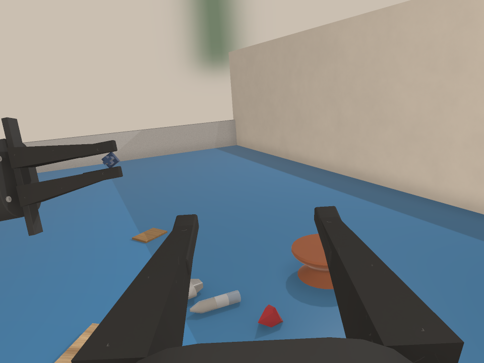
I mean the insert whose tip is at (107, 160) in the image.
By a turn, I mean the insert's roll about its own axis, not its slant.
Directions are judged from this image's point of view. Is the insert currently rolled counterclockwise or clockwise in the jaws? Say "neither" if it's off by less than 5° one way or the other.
counterclockwise
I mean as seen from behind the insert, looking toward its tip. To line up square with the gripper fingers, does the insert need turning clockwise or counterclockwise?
counterclockwise
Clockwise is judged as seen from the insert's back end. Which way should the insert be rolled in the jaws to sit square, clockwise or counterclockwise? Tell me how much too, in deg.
counterclockwise, 28.5°
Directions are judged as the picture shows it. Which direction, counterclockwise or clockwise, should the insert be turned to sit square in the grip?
clockwise
